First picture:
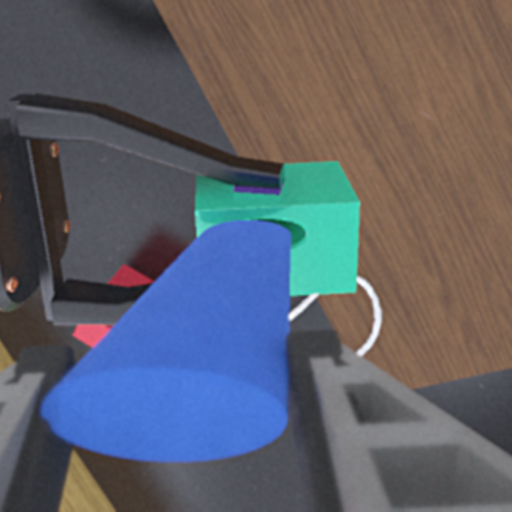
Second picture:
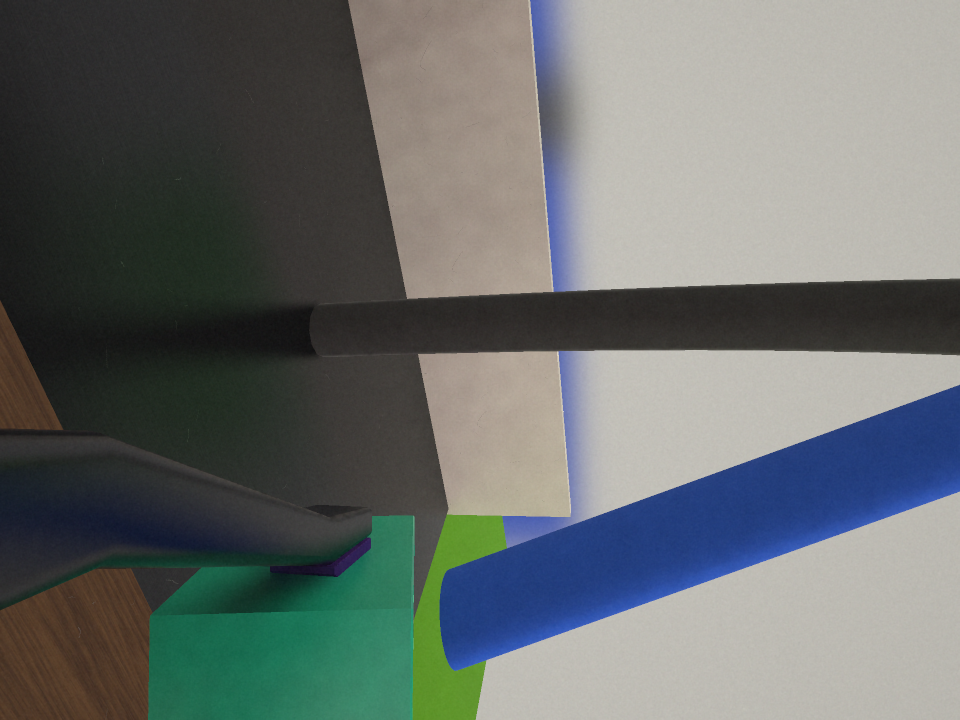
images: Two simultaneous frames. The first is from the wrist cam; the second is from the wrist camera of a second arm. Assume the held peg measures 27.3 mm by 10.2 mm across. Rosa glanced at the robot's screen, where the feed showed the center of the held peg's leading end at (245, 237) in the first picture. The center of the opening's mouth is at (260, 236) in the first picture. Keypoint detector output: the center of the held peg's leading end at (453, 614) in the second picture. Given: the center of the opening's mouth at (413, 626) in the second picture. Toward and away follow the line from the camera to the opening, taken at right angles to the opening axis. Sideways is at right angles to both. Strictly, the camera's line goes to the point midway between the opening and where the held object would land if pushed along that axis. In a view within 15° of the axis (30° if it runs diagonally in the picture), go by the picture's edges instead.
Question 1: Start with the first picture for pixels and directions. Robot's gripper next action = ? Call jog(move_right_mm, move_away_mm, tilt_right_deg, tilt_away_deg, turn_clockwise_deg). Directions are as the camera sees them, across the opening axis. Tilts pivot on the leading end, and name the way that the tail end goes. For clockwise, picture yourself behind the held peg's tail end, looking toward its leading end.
jog(4.5, 4.1, 5, 22, 1)
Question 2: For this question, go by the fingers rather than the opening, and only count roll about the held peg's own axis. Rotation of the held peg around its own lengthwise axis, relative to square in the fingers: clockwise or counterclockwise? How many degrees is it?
1 degree clockwise
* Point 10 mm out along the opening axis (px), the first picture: (263, 253)
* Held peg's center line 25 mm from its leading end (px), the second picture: (610, 558)
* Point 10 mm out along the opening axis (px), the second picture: (476, 624)
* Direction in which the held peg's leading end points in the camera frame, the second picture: [-0.94, 0.35, 0.03]
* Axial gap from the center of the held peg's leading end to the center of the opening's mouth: 6 mm
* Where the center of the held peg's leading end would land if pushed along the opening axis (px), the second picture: (413, 615)
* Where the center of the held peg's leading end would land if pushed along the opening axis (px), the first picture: (243, 227)
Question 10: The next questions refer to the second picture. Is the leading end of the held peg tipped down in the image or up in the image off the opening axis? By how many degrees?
16 degrees down
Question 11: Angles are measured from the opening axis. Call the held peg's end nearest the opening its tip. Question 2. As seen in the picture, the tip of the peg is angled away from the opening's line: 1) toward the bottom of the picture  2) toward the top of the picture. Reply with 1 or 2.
1
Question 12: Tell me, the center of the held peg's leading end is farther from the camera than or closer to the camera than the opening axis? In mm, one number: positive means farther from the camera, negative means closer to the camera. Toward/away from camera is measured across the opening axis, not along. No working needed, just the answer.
-6
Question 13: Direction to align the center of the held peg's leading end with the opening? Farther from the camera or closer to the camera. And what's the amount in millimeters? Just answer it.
6 mm farther
